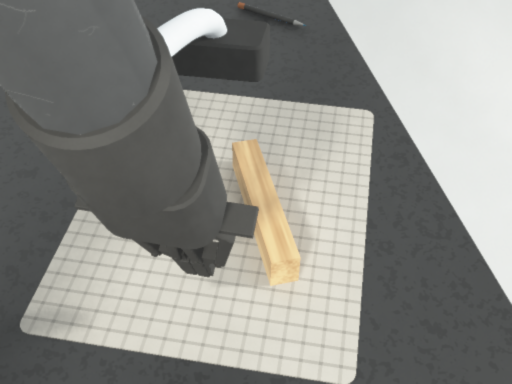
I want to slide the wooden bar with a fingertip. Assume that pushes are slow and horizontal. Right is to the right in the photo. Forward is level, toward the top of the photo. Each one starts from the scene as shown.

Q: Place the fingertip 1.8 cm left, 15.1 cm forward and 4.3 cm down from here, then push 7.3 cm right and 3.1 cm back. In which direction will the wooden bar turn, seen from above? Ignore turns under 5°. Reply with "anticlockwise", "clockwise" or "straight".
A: clockwise

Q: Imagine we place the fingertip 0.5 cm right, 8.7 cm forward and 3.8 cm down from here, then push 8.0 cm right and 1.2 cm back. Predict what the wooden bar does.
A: It slides, and turns counterclockwise by about 35° (seen from above).

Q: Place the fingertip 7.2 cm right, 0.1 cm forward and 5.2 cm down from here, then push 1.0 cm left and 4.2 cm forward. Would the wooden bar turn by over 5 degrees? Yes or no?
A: No

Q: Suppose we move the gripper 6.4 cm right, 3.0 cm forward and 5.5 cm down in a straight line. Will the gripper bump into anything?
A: Yes.

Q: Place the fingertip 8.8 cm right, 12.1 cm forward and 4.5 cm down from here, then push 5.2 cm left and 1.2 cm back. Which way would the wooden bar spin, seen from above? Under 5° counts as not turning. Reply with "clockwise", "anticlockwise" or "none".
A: anticlockwise

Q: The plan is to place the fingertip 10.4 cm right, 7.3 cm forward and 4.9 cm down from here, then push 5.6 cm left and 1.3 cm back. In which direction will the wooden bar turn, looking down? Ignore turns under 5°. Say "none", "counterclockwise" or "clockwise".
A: clockwise

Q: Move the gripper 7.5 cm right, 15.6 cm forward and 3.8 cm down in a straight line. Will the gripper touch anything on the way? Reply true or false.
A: true

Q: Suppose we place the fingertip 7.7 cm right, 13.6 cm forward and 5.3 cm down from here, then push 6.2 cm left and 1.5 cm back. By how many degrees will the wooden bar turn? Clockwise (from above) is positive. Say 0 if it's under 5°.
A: -42

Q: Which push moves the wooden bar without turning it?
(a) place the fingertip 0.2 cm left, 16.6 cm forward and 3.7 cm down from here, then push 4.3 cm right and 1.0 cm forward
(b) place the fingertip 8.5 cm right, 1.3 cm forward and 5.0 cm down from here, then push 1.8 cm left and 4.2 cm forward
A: (b)

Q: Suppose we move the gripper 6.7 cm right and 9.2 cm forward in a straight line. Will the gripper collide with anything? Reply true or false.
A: false

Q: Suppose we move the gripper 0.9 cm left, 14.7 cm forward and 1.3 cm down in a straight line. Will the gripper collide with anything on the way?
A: No.

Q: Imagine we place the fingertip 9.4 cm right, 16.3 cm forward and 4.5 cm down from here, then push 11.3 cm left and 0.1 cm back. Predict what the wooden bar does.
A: It slides, and turns counterclockwise by about 40° (seen from above).
